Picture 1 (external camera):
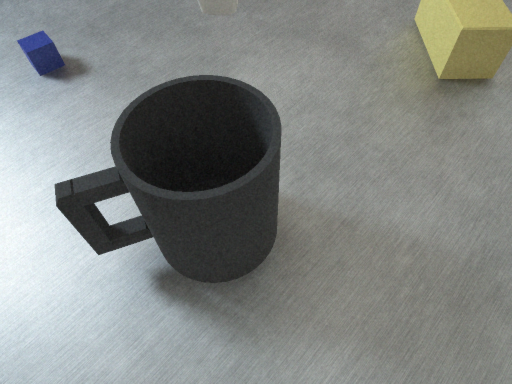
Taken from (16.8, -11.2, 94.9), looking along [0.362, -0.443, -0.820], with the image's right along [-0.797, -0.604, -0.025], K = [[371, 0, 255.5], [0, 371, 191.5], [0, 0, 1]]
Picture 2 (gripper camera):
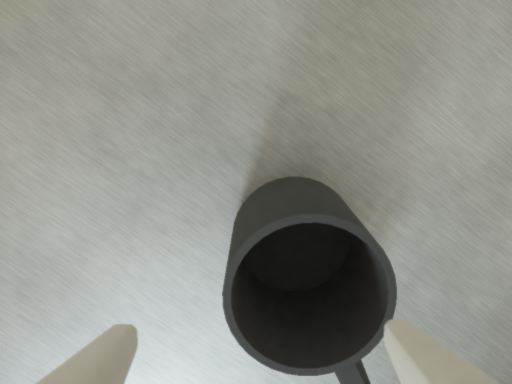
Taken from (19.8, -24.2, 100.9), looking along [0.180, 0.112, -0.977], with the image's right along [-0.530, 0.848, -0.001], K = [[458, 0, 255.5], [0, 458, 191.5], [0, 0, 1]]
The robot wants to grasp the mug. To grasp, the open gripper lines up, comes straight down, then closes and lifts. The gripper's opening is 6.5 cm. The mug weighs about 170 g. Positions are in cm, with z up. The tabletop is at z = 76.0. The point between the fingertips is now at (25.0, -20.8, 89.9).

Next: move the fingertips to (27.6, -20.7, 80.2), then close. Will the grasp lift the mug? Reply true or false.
true

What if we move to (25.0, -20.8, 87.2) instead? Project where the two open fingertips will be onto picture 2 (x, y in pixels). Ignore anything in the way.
(158, 293) and (361, 290)
